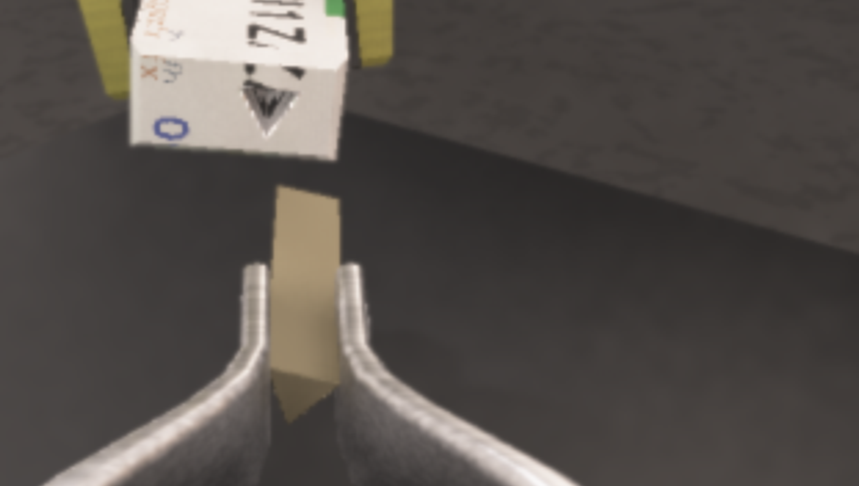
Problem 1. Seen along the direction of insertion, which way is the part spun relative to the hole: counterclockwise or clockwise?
It's spun clockwise.
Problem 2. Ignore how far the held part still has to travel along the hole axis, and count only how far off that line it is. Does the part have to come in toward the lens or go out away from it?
in
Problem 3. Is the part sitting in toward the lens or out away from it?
out
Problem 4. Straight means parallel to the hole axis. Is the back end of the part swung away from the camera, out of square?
No
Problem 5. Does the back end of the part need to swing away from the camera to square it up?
Yes
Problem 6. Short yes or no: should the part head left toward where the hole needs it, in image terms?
Yes
